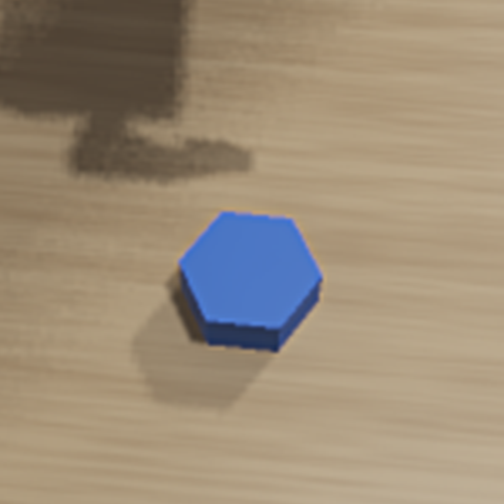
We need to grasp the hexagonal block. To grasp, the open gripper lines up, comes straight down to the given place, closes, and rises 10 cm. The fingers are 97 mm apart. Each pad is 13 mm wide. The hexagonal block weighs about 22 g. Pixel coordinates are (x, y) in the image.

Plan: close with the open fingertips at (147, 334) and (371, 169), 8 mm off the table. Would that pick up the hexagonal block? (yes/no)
yes
